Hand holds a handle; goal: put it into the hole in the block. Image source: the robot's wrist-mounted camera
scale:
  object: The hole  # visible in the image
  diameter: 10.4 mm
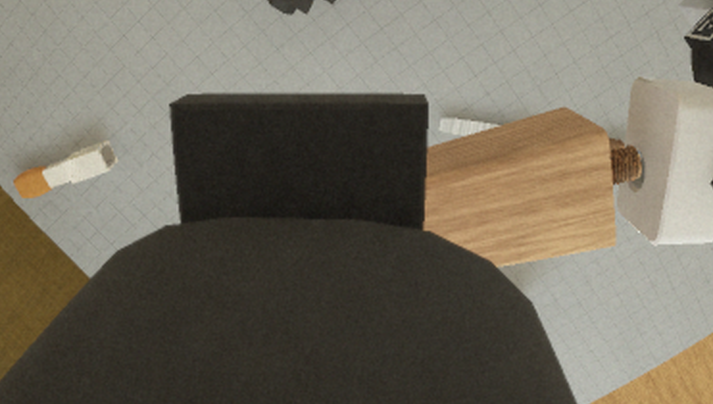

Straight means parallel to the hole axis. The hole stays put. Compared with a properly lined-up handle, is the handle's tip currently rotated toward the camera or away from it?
The tip is rotated 3° toward the camera.

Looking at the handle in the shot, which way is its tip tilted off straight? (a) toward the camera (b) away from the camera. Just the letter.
a

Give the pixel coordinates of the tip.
(634, 161)

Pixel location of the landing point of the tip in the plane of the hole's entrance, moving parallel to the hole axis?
(642, 162)

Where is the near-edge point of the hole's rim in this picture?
(643, 170)

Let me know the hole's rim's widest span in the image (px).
36

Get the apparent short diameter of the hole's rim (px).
16

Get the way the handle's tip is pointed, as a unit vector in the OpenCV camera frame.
[0.97, -0.22, -0.04]

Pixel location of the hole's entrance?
(635, 170)

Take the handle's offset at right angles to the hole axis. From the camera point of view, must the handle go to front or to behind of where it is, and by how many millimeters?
To behind, 4 mm

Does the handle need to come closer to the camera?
No.

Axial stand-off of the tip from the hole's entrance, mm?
2 mm

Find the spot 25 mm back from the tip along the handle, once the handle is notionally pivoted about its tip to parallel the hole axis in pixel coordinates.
(552, 160)

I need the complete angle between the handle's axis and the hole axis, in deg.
14
